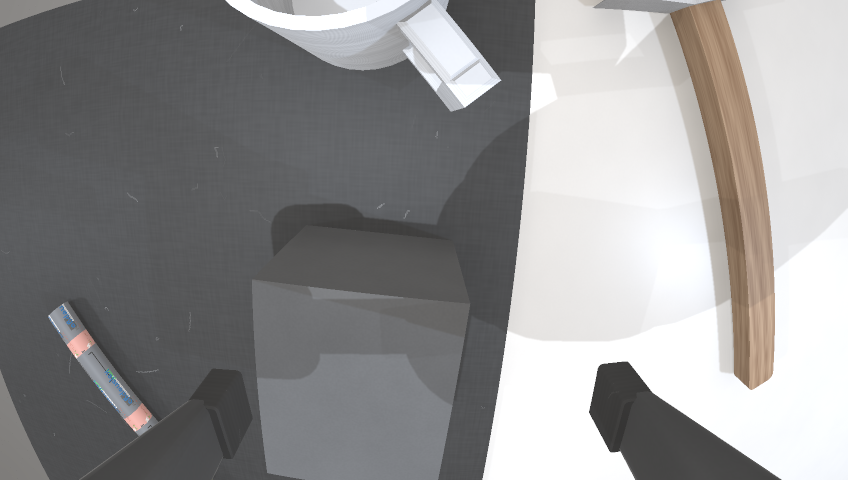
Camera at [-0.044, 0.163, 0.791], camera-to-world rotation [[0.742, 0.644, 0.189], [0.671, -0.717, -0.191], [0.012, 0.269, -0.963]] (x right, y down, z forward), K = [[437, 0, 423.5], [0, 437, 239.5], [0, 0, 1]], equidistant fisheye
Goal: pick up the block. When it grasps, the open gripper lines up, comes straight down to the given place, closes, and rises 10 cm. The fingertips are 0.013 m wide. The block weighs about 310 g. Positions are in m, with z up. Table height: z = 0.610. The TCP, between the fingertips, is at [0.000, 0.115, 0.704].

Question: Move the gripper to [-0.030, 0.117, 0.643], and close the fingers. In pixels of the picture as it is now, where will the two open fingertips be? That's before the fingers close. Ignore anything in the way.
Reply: [248, 247] and [486, 242]

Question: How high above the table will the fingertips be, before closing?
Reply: 0.033 m

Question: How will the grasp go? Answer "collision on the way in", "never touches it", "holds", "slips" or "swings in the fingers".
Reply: slips
